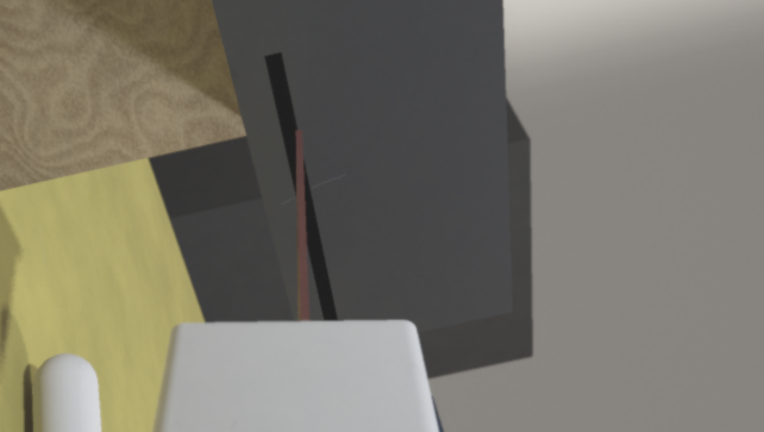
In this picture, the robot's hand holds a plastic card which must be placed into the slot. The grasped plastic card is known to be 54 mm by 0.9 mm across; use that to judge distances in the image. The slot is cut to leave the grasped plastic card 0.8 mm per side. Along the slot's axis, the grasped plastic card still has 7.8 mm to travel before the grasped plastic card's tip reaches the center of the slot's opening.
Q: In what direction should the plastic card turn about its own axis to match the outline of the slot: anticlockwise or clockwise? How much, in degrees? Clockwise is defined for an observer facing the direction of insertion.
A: Anticlockwise, 10 degrees
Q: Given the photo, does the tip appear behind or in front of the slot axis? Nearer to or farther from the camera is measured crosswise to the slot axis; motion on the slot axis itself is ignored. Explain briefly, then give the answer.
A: Tip at [300, 285], slot at [306, 206]
Gap along the axis ≈ 7.8 mm
Pushed straight in, it lands at [294, 253]
Its miss has a component of 43.1 px away from the viewer
Scale that way ≈ 4.73 px/mm
Offset = 43.1 / 4.73 = 9.1 mm
=> Behind
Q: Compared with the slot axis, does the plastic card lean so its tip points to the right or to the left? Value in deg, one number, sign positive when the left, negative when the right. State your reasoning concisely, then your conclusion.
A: Tip at [300, 285]
10 mm back along its center line: [301, 323]
If it were straight, that would be at [309, 330]
The difference has a component of 6.1 px to the left
At about 6.65 px/mm, that's 6.1 / 6.65 = 0.9 mm
Its tail end leans asin(0.9 / 10) = 5° that way, so its tip points to the right
=> -5
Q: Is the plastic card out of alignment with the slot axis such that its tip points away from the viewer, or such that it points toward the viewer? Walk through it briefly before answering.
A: Tip at [300, 285]
10 mm back along its center line: [301, 323]
If it were straight, that would be at [309, 330]
The difference has a component of 7.4 px toward the viewer
At about 4.63 px/mm, that's 7.4 / 4.63 = 1.6 mm
Its tail end leans asin(1.6 / 10) = 9° that way, so its tip points away from the viewer
=> Away
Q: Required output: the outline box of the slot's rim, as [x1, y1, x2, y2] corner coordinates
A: [264, 52, 338, 327]
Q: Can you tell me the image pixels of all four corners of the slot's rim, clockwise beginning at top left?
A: [264, 56], [281, 52], [338, 324], [325, 327]
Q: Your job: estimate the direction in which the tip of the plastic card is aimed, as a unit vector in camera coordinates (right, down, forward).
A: [0.00, -0.56, 0.83]
